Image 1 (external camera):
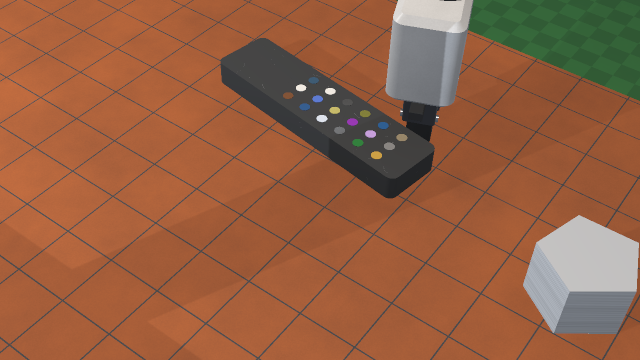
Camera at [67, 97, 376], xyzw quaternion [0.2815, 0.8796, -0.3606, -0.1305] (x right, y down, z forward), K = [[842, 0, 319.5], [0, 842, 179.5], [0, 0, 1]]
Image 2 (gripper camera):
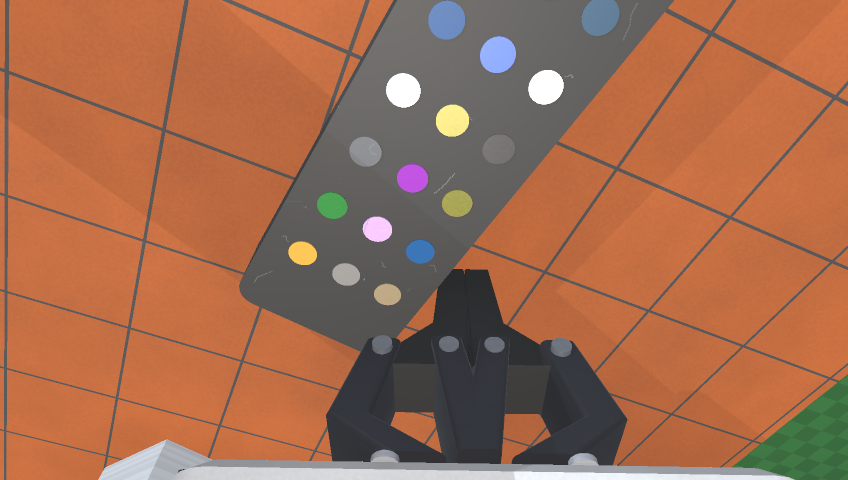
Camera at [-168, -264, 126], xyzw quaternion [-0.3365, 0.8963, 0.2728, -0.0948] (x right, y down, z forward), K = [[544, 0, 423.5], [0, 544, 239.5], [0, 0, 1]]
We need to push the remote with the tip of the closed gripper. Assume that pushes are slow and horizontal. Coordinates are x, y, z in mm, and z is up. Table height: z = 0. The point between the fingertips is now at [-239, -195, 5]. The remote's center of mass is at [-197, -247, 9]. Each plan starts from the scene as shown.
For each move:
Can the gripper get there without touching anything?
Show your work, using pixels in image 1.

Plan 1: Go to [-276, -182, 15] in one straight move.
Path of the gripper's tip: [418, 133] to [474, 113]
Height above the table: 5 mm to 15 mm
Nothing is in the way.
Answer: Yes.

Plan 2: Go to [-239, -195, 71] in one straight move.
Path of the gripper's tip: [418, 133] to [430, 53]
Height above the table: 5 mm to 71 mm
Nothing is in the way.
Answer: Yes.
